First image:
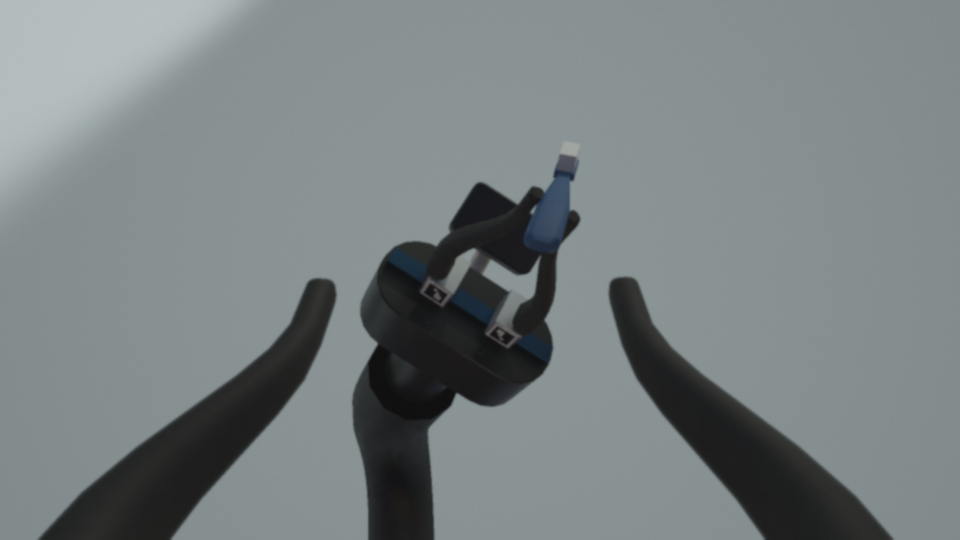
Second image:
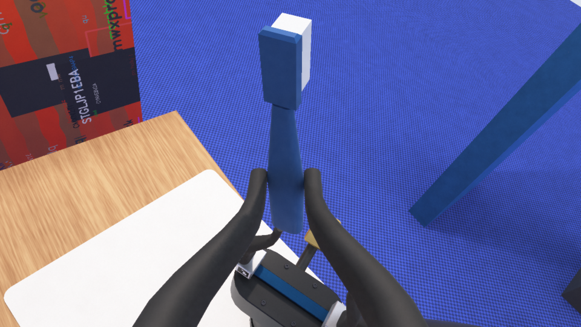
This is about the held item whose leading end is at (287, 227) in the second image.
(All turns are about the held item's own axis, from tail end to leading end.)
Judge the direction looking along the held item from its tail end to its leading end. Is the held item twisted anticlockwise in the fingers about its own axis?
no
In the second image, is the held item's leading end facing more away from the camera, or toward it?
away
